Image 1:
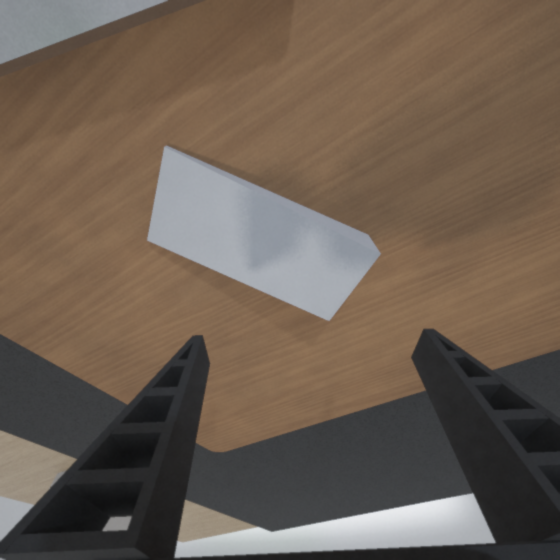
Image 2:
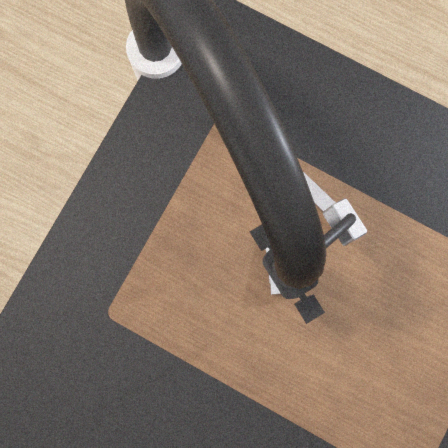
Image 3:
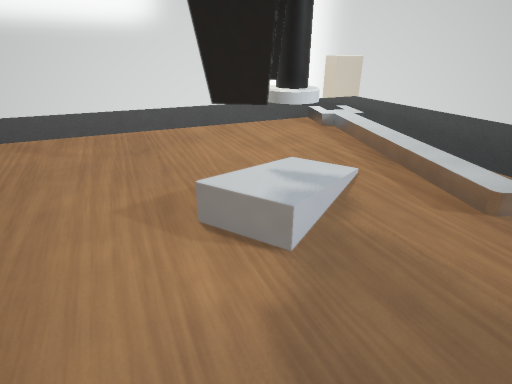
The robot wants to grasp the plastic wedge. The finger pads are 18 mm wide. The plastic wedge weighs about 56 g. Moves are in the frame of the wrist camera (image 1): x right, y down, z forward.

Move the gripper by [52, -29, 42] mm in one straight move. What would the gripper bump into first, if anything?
The plastic wedge

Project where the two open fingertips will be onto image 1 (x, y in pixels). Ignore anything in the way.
[320, 278] and [470, 274]

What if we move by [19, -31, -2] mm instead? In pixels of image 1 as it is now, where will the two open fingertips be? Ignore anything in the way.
[253, 273] and [467, 267]

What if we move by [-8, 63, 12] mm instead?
[196, 486] and [386, 478]

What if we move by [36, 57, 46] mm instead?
[292, 428] and [438, 422]
